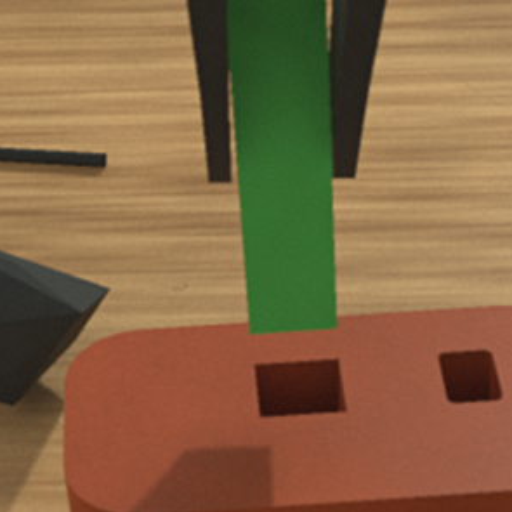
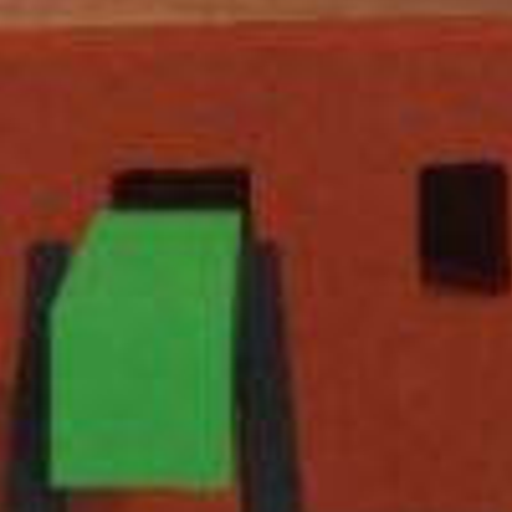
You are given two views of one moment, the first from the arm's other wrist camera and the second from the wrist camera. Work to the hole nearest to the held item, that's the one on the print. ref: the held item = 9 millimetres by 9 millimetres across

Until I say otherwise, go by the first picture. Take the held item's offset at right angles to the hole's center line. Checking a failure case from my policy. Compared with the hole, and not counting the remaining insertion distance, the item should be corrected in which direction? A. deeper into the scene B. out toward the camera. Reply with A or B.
A

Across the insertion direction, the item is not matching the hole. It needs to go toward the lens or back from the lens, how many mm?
Back from the lens, 1.3 mm.

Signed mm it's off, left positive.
0.7 mm

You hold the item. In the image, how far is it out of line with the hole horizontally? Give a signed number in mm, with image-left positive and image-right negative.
+0.7 mm

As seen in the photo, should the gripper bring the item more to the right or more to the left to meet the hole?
It should bring it more to the right.
